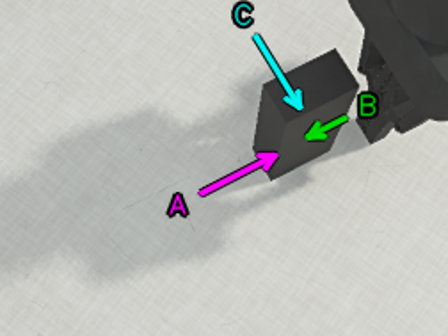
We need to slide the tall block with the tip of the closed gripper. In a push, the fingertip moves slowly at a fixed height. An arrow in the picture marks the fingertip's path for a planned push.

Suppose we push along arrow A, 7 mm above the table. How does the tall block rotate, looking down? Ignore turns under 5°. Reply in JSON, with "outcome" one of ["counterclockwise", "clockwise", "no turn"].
{"outcome": "no turn"}
